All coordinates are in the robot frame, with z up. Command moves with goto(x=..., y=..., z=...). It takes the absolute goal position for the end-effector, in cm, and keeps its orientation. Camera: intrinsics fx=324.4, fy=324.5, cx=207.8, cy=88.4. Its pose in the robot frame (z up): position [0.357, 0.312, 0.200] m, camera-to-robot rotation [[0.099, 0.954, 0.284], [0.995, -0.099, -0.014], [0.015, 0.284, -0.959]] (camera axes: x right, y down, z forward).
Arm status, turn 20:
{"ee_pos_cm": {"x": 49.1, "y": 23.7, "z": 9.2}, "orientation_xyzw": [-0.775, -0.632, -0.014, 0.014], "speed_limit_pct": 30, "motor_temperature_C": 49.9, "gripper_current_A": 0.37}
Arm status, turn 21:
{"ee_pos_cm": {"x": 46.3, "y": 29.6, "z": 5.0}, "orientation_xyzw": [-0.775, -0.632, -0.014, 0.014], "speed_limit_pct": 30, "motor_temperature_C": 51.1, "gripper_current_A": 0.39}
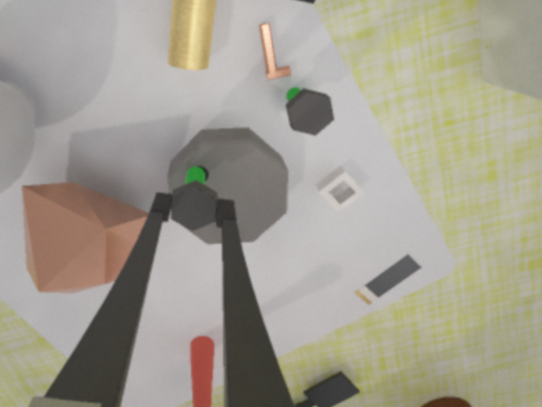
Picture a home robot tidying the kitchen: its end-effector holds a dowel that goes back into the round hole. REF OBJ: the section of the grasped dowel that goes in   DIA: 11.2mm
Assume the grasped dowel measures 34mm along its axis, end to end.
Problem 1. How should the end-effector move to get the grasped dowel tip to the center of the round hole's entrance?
goto(x=46.4, y=29.8, z=4.8)
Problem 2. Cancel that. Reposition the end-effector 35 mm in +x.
goto(x=49.8, y=29.6, z=5.0)
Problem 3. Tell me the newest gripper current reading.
0.39 A
